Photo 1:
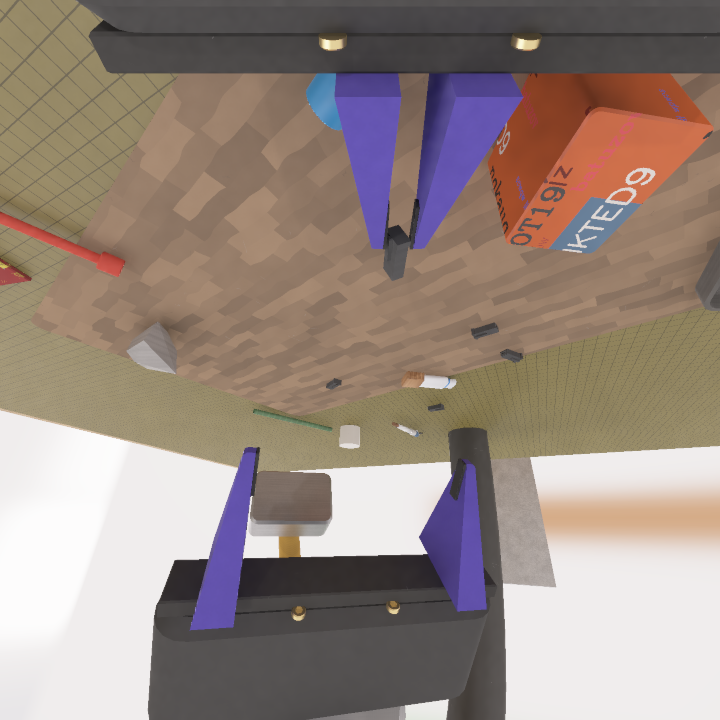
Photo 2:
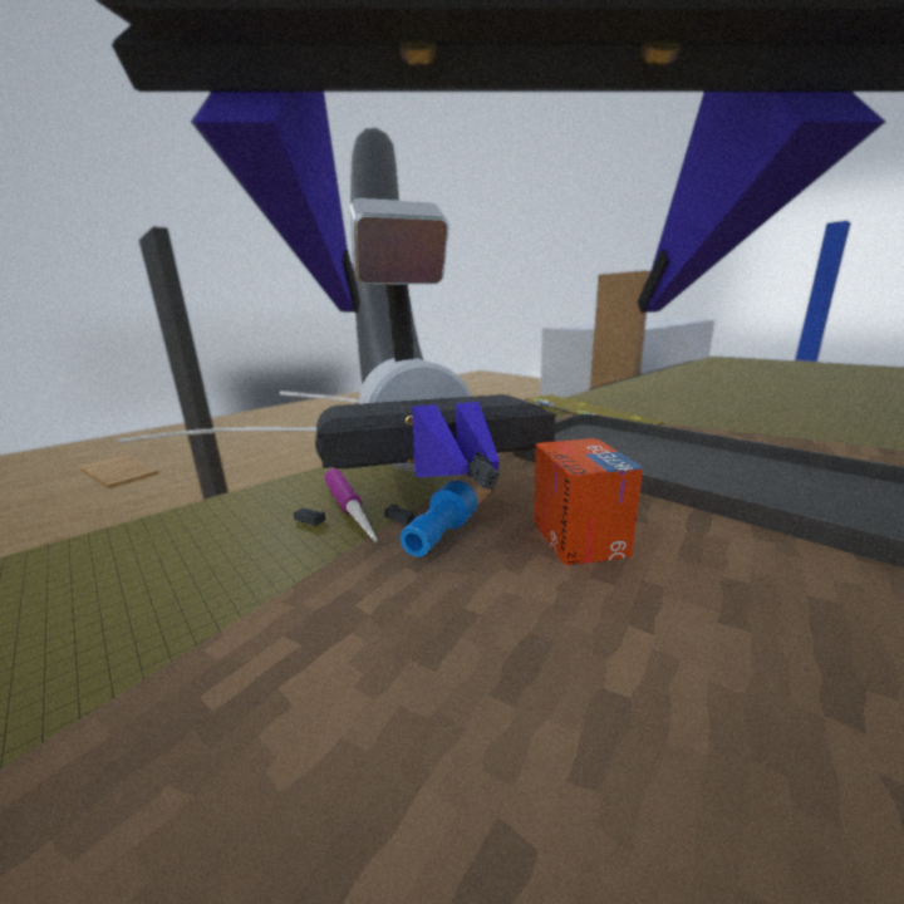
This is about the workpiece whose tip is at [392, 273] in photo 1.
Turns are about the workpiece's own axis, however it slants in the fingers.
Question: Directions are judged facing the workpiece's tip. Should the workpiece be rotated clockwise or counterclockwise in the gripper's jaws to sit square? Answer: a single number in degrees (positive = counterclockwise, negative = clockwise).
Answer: 25
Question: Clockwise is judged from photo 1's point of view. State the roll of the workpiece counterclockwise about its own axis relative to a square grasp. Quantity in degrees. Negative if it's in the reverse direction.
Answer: 25
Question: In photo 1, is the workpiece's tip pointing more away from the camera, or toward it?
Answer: Away
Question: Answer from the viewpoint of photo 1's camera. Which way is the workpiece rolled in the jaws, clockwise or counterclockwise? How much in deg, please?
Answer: Counterclockwise, 25°
